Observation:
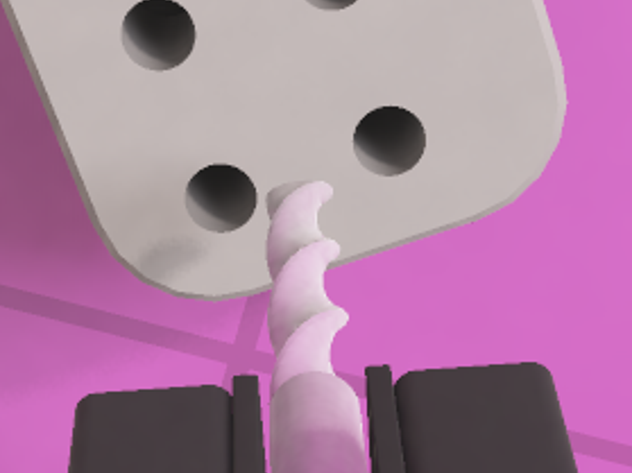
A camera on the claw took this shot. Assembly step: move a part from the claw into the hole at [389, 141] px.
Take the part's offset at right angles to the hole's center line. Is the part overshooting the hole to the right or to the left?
left
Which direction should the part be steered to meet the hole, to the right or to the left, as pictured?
It should be steered to the right.
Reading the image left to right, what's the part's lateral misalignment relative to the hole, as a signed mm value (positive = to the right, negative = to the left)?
-7.1 mm
